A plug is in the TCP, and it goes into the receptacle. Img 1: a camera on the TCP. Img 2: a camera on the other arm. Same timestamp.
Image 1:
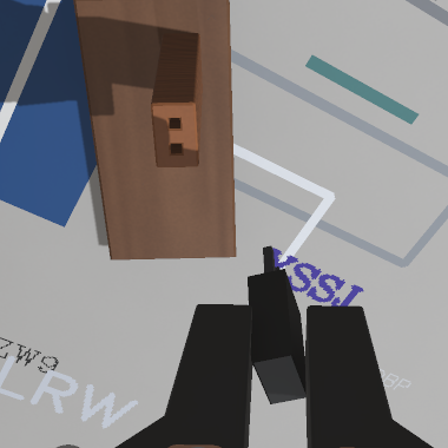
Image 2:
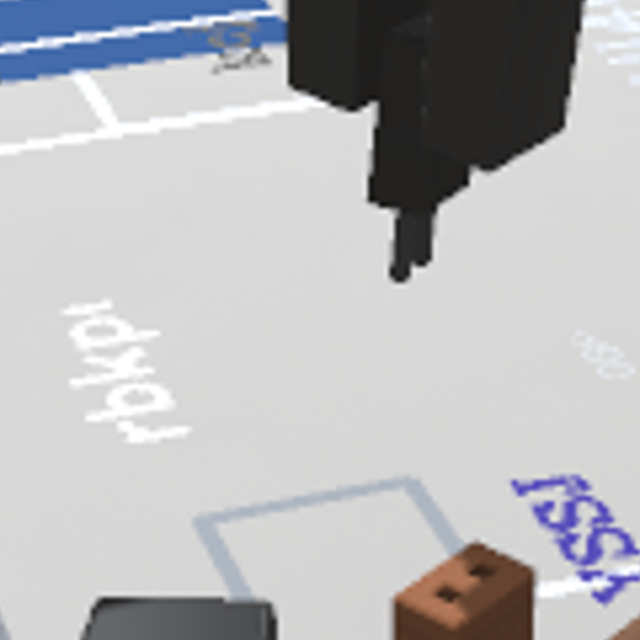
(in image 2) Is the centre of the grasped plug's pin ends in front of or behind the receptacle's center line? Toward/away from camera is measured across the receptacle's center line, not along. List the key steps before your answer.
Image 2: tip at (409, 271), receptacle at (465, 581)
Image 1: tip at (272, 260), receptacle at (175, 136)
Let g be the gap along the axis, d the offset away from image 2's camera, and s the offset to the right in image 2
s ≈ -6.2 mm
In image 2 it looks 30.2 mm out along the axis: 0.82 g + 0.57 d + 0.01 s = 30.2
In image 1 it looks 18.2 mm across the axis (right is positive): 0.73 d - 0.68 s = 18.2
Solving: g = 23.6 mm, d = 19.2 mm
Answer: behind
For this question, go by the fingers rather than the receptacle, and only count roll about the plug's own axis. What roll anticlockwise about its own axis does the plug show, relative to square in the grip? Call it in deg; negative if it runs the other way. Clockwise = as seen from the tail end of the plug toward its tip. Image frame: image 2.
14
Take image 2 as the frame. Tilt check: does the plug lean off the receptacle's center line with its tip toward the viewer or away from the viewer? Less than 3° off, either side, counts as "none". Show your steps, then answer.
Tip at (409, 271)
10 mm back along its center line: (420, 176)
If it were straight, that would be at (411, 180)
The difference has a component of 5.5 px away from the viewer
At about 4.54 px/mm, that's 5.5 / 4.54 = 1.2 mm
Its tail end leans asin(1.2 / 10) = 7° that way, so its tip points toward the viewer
Answer: toward
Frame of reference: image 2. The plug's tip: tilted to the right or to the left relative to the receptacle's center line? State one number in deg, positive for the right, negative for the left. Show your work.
Tip at (409, 271)
10 mm back along its center line: (420, 176)
If it were straight, that would be at (411, 180)
The difference has a component of 9.0 px to the right
At about 10.34 px/mm, that's 9.0 / 10.34 = 0.9 mm
Its tail end leans asin(0.9 / 10) = 5° that way, so its tip points to the left
Answer: -5
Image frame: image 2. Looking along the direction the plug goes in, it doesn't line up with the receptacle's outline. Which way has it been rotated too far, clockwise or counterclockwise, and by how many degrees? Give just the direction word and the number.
counterclockwise 15
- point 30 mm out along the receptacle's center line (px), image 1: (165, 227)
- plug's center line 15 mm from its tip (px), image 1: (277, 327)
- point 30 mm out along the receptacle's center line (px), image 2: (474, 310)
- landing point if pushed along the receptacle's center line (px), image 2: (406, 473)
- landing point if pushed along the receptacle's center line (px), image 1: (266, 188)
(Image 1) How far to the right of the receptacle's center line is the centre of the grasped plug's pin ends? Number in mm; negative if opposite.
17.0
